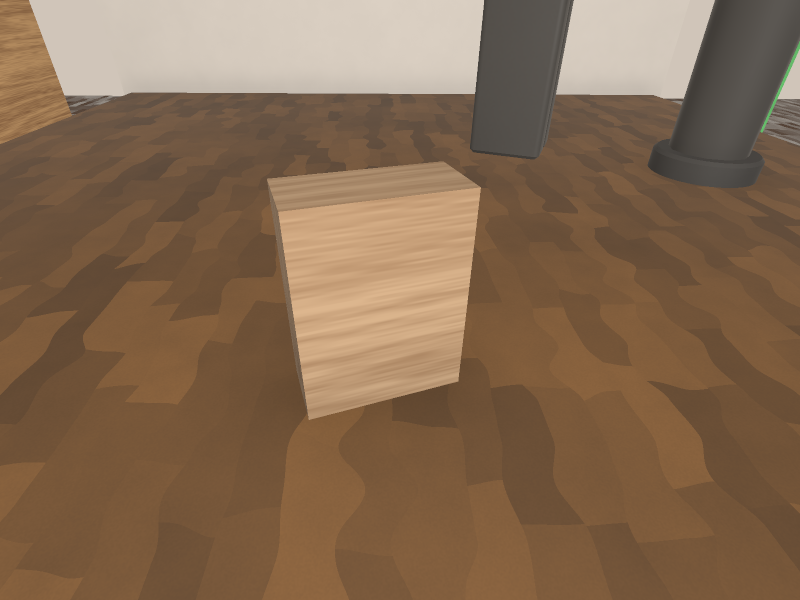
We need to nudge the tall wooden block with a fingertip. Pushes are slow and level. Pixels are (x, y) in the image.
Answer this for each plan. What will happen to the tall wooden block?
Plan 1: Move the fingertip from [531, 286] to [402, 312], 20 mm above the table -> It slides, and turns counterclockwise by about 20° (seen from above).
